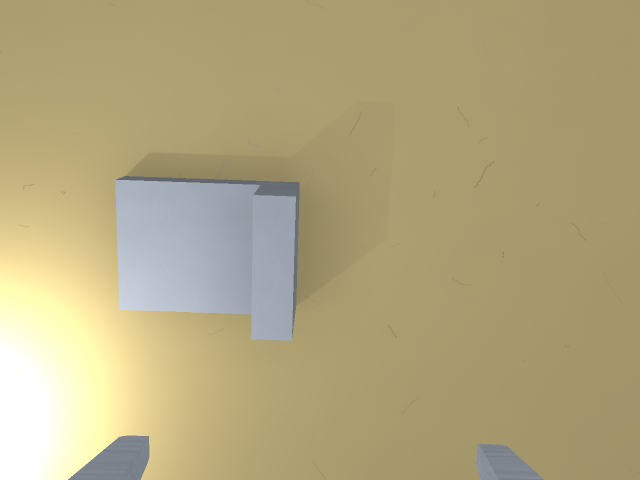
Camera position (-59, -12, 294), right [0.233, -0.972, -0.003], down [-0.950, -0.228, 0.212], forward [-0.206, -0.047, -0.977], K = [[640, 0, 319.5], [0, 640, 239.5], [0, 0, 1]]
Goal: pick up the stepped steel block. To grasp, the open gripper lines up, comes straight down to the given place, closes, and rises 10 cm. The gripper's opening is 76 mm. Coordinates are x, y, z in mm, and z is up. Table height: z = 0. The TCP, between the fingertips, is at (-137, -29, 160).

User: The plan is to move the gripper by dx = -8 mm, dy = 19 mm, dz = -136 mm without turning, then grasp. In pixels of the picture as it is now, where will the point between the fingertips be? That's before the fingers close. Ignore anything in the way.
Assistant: (271, 292)

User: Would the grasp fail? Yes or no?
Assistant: No

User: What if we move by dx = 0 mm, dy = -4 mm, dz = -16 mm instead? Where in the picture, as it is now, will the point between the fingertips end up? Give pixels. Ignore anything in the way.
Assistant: (330, 420)
